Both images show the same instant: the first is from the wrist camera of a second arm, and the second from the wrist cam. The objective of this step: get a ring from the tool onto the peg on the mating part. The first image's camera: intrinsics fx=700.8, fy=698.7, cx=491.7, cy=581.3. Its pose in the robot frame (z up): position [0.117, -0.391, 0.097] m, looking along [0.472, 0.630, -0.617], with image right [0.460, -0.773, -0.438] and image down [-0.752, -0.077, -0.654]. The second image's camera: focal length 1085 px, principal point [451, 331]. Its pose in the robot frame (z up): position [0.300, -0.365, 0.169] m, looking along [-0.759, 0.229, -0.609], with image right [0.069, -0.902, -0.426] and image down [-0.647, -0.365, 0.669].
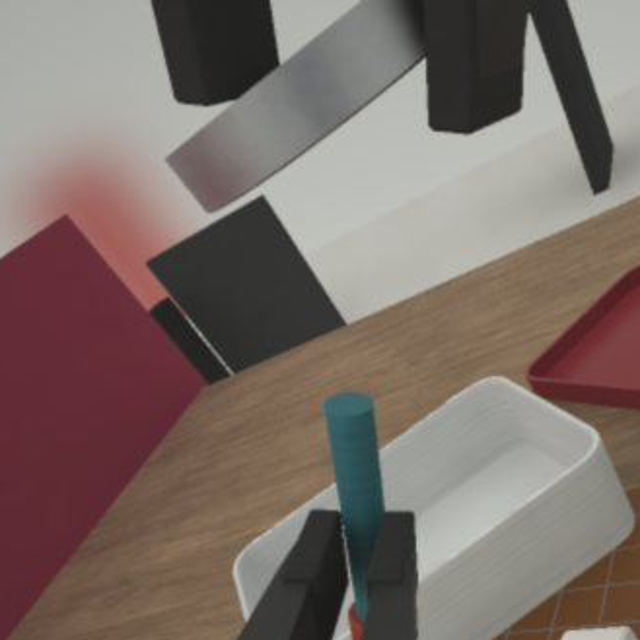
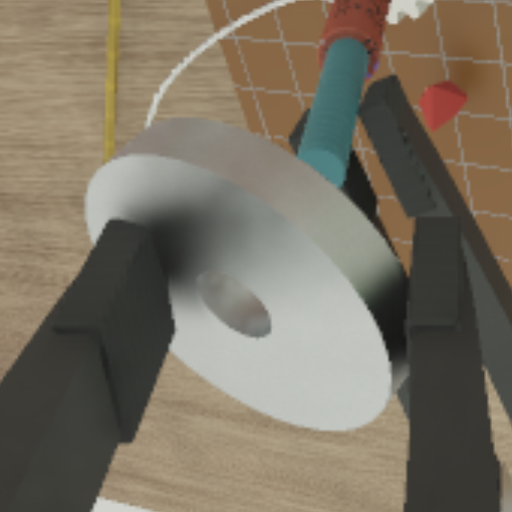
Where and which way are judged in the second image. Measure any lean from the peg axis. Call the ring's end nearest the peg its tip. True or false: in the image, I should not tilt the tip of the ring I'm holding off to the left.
False
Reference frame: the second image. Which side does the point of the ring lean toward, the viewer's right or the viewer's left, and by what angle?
The viewer's right, 21.9°
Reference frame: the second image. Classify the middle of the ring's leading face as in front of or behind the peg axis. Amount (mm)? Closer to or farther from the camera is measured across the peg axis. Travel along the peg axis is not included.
in front, 6.8 mm
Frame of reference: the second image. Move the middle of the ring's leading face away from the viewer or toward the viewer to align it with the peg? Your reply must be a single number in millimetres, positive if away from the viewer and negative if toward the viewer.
6.8
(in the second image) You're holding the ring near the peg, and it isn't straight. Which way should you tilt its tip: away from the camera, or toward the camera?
away
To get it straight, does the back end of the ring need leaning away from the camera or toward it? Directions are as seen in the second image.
Toward the camera
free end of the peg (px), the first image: [348, 403]
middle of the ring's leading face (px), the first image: [335, 112]
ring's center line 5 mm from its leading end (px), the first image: [311, 73]
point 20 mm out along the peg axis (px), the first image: [332, 281]
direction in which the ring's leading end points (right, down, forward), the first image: [0.50, 0.62, 0.60]
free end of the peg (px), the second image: [319, 172]
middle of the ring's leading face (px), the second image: [269, 265]
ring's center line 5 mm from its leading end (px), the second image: [246, 291]
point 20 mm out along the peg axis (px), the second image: [303, 236]
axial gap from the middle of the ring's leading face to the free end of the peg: 39.8 mm
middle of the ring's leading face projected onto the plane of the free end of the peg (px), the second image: [308, 129]
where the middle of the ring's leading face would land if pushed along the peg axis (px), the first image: [365, 383]
